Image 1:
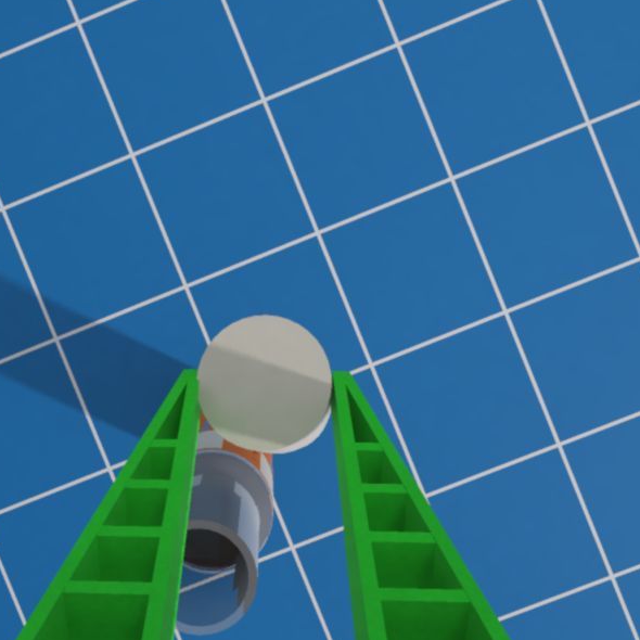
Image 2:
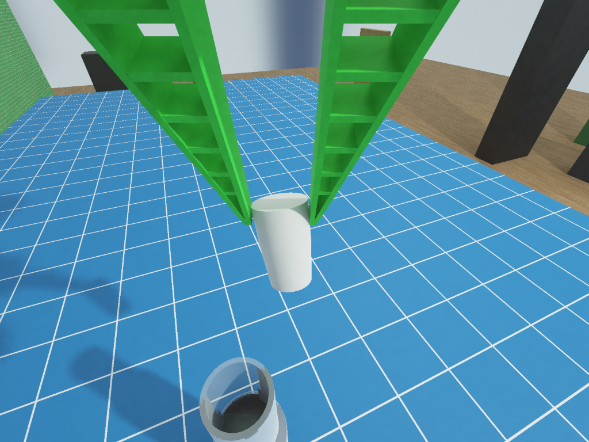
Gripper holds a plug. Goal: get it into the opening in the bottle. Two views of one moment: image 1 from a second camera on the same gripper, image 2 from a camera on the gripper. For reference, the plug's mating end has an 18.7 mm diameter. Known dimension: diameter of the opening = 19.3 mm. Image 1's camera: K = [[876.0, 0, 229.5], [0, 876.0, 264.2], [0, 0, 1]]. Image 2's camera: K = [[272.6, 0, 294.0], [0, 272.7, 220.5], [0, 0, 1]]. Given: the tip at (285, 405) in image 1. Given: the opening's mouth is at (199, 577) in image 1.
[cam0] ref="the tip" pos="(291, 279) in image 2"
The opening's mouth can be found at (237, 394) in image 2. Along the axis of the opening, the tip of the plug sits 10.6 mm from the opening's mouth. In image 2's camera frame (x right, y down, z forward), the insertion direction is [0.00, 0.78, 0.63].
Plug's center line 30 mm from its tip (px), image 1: (264, 383)
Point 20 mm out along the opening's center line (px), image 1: (190, 622)
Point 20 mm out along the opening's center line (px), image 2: (227, 365)
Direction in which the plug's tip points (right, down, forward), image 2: [0.12, 0.92, 0.37]
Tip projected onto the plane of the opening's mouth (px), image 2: (291, 296)
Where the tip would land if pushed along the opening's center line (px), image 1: (284, 395)
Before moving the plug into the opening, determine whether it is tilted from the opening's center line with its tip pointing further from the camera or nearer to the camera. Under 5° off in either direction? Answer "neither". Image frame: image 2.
Nearer
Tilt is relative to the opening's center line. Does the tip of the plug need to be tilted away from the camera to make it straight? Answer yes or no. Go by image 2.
yes
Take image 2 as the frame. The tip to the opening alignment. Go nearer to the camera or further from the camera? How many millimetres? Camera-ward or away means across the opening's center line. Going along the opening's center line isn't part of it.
Nearer, 32.3 mm
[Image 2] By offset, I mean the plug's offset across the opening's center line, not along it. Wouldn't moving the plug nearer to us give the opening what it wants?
Yes
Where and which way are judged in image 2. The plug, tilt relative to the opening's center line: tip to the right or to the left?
Right
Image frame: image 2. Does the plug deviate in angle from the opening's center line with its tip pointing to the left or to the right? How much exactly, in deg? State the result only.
Right, 4°
